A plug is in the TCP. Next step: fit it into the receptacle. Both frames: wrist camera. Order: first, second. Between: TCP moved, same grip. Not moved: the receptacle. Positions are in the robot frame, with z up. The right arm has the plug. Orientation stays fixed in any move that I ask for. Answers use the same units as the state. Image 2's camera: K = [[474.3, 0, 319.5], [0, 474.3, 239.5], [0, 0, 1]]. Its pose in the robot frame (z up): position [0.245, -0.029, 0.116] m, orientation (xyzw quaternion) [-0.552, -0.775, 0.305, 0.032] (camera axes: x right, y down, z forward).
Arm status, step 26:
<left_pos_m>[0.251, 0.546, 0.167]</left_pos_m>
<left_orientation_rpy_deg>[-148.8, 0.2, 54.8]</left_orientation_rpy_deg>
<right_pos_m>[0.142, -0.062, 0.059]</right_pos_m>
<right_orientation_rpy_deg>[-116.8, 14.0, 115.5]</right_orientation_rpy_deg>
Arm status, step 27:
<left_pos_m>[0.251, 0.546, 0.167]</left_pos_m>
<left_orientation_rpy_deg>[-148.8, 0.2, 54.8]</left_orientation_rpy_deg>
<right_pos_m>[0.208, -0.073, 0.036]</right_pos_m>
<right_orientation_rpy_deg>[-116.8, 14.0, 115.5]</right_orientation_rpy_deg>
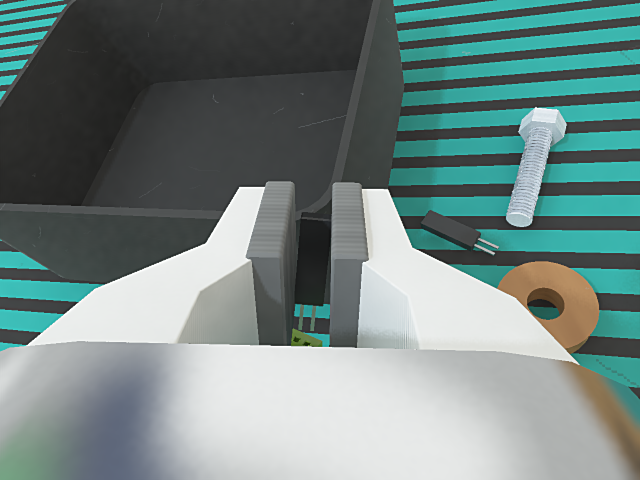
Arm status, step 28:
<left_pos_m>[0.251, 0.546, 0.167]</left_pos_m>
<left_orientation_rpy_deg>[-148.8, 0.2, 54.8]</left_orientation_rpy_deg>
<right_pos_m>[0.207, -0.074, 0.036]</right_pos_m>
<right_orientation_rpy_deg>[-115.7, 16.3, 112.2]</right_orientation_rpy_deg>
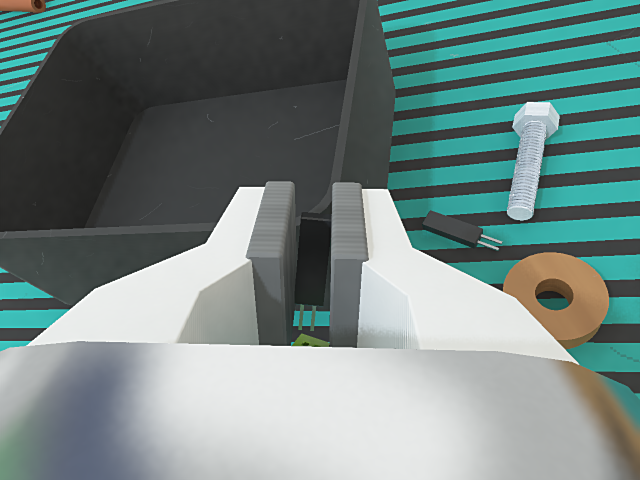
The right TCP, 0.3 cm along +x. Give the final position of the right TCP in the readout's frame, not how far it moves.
[0.210, -0.074, 0.036]
